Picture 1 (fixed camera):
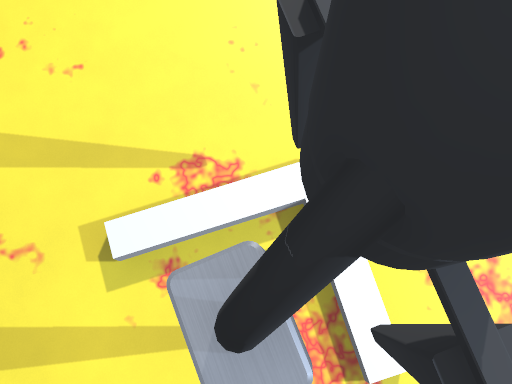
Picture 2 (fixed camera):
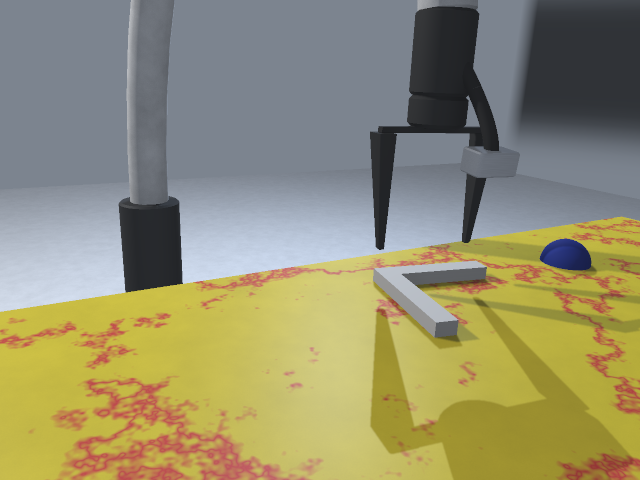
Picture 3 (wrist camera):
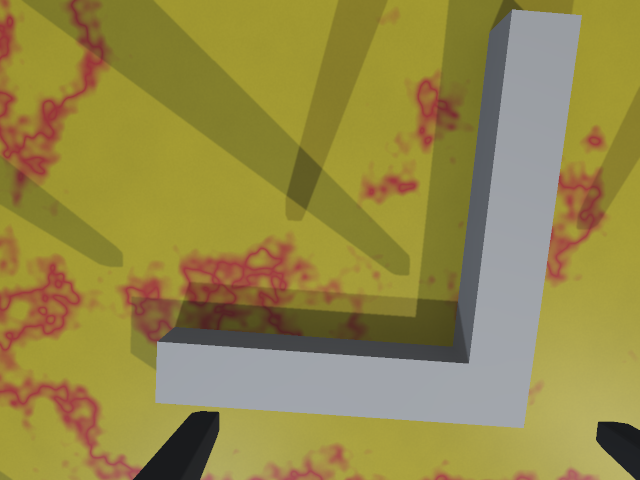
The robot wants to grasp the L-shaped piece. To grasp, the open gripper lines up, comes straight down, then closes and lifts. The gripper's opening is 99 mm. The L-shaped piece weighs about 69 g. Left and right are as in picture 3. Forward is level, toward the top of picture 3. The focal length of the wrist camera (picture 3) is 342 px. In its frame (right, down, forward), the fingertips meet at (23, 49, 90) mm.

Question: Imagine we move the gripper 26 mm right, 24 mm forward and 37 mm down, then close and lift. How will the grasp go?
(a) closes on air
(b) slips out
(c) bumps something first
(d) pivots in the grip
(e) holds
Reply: e

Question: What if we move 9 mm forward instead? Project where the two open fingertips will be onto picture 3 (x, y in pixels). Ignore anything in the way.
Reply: (218, 388) and (599, 398)

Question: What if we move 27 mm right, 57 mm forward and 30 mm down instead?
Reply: (323, 204) and (620, 213)

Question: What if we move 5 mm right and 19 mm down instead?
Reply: (253, 383) and (564, 391)
